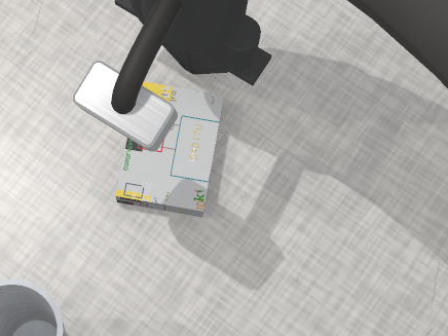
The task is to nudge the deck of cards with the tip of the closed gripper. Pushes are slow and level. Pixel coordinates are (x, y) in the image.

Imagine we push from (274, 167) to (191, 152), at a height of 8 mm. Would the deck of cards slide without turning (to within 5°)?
Yes
